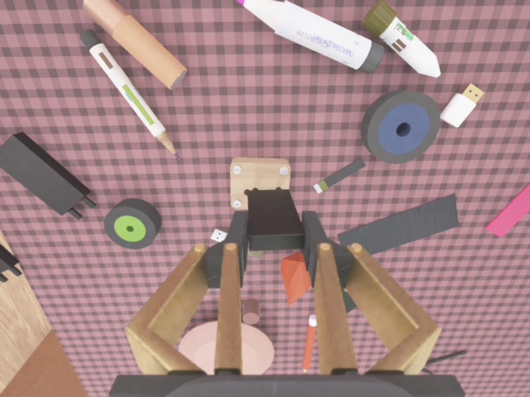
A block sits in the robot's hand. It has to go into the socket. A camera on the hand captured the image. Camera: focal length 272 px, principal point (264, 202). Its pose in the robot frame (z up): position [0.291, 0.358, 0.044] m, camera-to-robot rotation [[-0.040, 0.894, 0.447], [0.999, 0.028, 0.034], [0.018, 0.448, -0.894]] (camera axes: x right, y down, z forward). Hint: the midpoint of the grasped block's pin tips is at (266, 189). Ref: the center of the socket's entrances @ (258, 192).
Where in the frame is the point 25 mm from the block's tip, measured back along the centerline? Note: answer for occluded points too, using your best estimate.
(269, 203)
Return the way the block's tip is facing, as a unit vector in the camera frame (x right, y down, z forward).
[-0.07, -0.44, 0.90]
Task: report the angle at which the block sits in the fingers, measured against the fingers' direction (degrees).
5
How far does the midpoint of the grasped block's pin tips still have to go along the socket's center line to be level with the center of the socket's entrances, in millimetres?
2.9 mm
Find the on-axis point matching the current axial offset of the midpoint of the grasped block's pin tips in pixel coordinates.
(258, 194)
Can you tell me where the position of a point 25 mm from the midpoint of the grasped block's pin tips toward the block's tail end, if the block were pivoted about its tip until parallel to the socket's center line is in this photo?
(267, 203)
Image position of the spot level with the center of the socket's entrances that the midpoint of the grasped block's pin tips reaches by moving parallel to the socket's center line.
(266, 188)
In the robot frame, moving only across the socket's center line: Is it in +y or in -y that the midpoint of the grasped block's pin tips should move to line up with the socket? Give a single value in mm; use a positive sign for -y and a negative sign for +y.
6.5
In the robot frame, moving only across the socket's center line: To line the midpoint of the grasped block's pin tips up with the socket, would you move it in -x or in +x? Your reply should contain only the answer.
+x
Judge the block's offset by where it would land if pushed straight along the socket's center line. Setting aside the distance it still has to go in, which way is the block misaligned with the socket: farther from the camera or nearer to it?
Nearer
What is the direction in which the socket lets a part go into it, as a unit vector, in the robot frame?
[0.00, 0.00, -1.00]
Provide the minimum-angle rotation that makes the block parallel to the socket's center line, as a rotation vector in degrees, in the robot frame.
[3, 1, 0]
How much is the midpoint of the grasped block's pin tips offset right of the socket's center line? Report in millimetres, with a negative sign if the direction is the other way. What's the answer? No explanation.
6.8
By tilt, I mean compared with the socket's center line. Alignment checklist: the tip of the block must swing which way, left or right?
right
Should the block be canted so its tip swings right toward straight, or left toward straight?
Right
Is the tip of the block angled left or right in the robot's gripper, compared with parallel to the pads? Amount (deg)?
4 deg left
